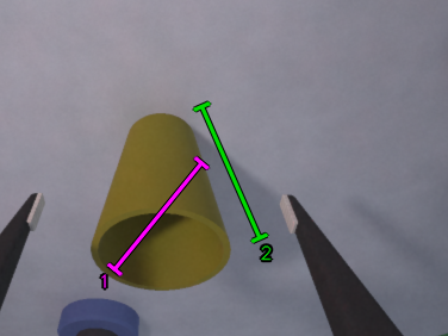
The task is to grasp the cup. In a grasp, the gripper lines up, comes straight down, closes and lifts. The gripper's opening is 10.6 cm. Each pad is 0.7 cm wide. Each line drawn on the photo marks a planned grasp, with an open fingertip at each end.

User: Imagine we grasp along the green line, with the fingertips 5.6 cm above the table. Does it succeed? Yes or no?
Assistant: No
